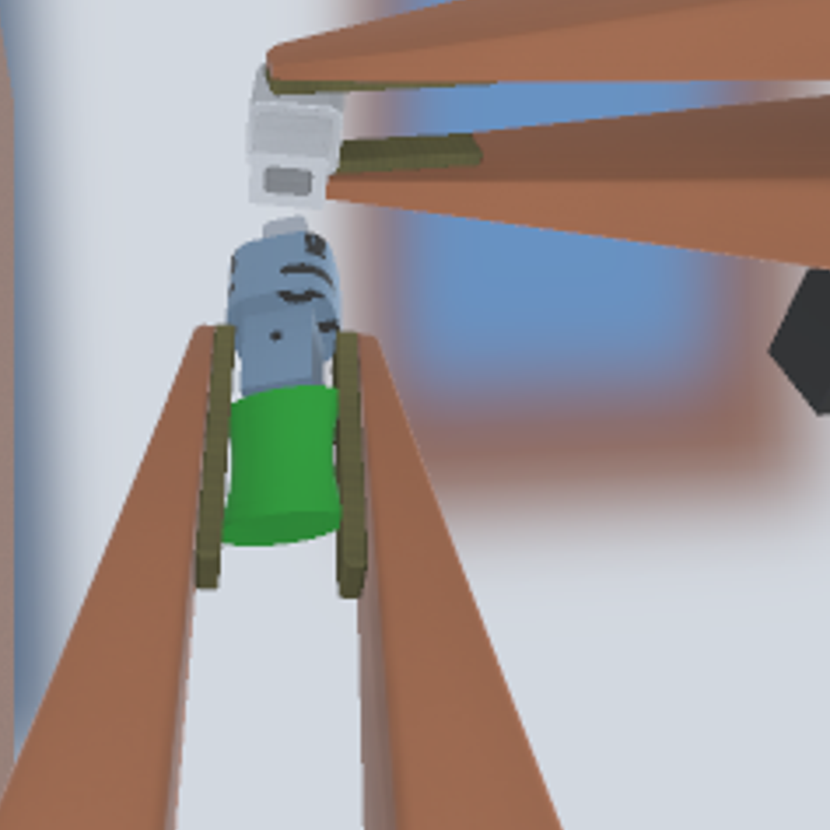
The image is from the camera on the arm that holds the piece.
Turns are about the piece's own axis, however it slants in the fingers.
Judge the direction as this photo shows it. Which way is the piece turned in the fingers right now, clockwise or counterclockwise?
Counterclockwise
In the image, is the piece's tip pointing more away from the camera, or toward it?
Away
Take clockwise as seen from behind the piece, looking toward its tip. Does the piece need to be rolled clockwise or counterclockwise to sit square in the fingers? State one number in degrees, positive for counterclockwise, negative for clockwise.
-18
